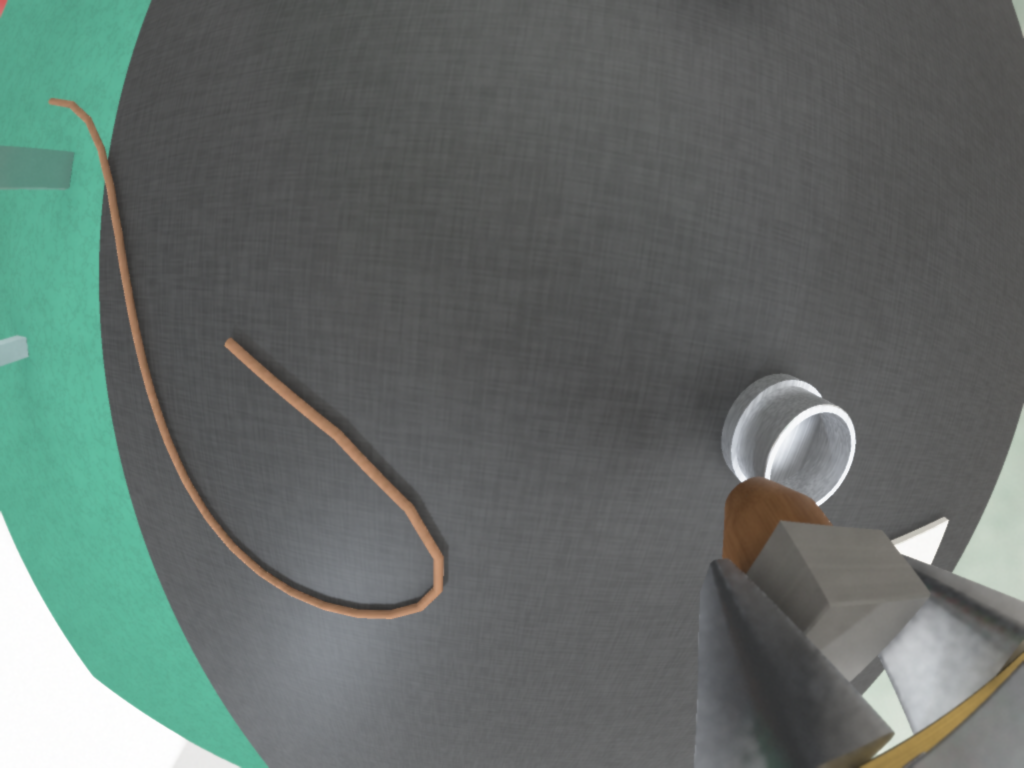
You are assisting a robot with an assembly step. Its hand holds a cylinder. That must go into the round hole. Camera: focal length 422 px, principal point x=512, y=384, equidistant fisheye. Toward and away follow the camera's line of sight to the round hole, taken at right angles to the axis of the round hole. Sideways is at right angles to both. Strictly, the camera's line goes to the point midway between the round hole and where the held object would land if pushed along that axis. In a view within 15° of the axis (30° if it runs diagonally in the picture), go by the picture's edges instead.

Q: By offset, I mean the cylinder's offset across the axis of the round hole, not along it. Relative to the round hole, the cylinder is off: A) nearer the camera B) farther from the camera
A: A
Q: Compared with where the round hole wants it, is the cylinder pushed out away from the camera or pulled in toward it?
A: Pulled in
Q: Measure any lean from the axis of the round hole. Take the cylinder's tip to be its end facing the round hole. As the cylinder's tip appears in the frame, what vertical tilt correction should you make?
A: Tip tilted down
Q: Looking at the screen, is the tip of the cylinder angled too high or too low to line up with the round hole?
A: Too high
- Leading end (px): x=750, y=500
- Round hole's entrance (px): x=813, y=462
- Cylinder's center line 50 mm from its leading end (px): x=826, y=640
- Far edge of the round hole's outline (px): x=834, y=486
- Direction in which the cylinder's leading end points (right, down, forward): [0.09, -0.36, 0.93]
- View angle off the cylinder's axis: 45°
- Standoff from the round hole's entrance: 2.5 mm
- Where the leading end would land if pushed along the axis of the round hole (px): x=746, y=495
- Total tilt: 6°
